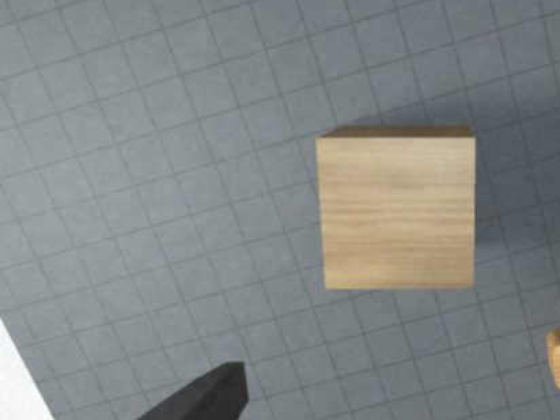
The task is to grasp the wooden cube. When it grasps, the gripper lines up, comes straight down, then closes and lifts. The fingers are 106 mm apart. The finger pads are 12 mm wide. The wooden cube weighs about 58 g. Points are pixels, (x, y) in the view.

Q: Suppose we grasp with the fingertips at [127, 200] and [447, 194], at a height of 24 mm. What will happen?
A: A finger hits the wooden cube on the way in.
